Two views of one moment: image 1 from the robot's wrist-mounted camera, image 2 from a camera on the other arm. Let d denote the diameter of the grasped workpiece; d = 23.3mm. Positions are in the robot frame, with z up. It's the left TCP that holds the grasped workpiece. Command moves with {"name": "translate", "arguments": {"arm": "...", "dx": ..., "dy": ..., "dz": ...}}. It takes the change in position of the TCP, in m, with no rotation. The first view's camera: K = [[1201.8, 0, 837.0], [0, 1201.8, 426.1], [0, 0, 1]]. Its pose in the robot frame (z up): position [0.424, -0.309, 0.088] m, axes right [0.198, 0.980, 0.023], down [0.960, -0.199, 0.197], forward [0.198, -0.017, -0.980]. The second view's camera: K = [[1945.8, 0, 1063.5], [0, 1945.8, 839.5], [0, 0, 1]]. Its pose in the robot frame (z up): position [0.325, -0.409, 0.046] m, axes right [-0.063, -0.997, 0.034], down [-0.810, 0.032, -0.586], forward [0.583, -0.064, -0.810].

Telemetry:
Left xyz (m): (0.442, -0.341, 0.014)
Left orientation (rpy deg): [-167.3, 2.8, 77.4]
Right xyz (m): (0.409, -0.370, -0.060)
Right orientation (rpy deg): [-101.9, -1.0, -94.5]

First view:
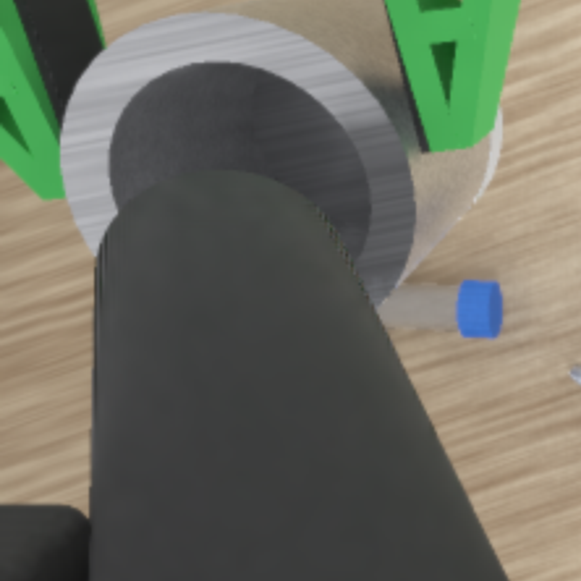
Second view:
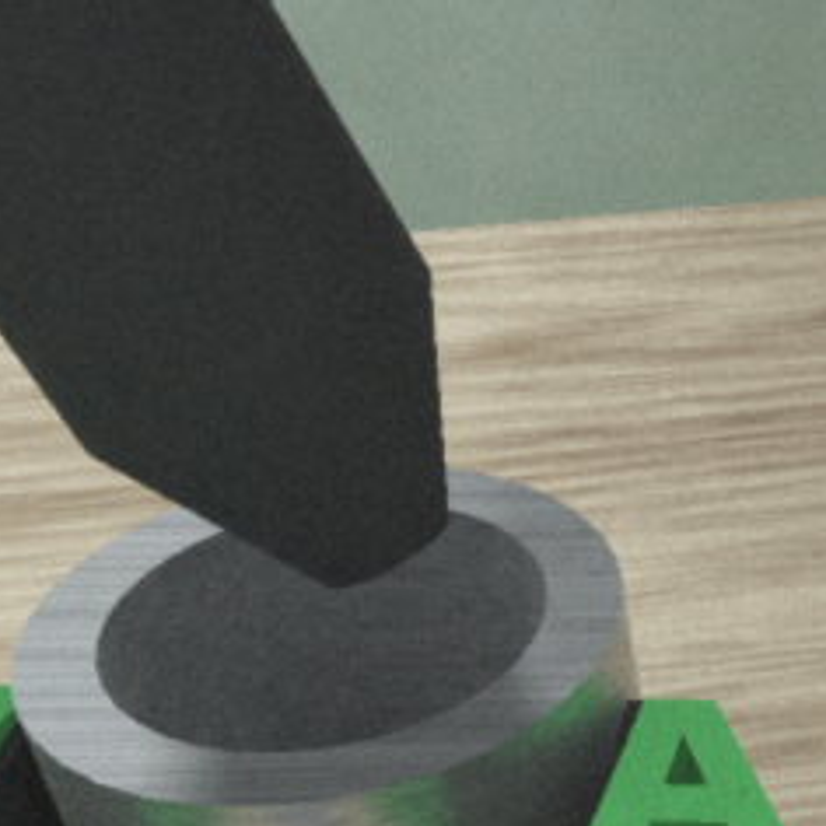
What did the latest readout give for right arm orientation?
[-101.9, -1.0, -94.5]
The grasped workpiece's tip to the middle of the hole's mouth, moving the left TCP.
{"name": "translate", "arguments": {"arm": "left", "dx": -0.005, "dy": 0.003, "dz": -0.001}}
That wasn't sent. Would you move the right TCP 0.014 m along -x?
{"name": "translate", "arguments": {"arm": "right", "dx": -0.014, "dy": 0.000, "dz": 0.000}}
